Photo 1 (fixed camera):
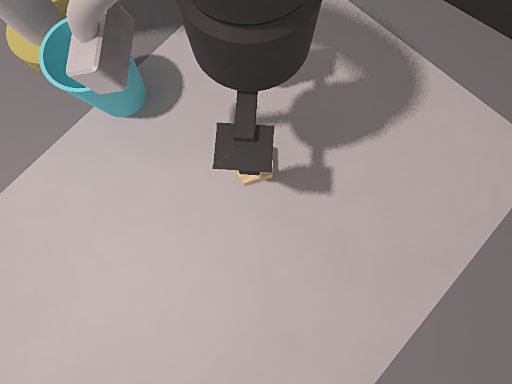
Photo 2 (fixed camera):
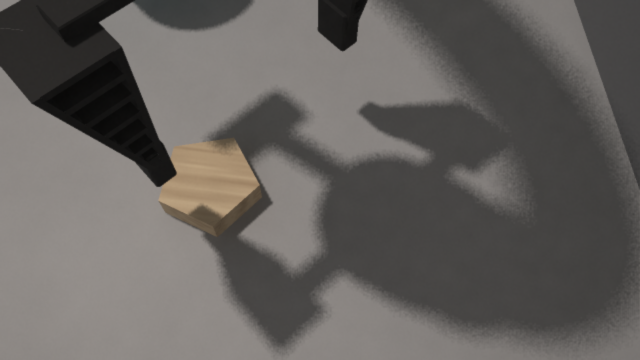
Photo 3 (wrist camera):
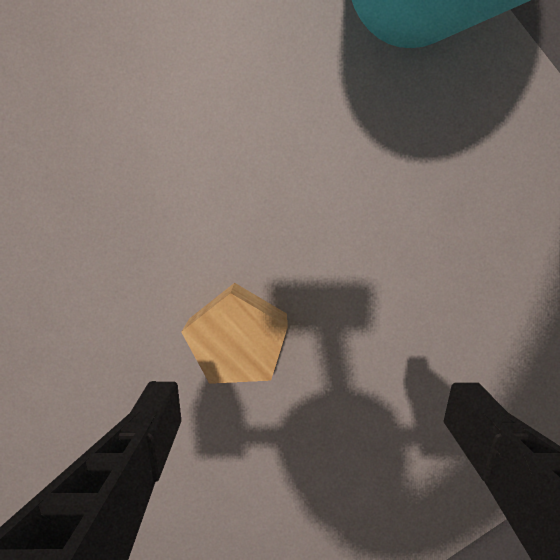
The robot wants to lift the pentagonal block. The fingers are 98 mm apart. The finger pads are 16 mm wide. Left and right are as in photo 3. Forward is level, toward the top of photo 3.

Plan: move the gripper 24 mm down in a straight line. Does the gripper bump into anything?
No.
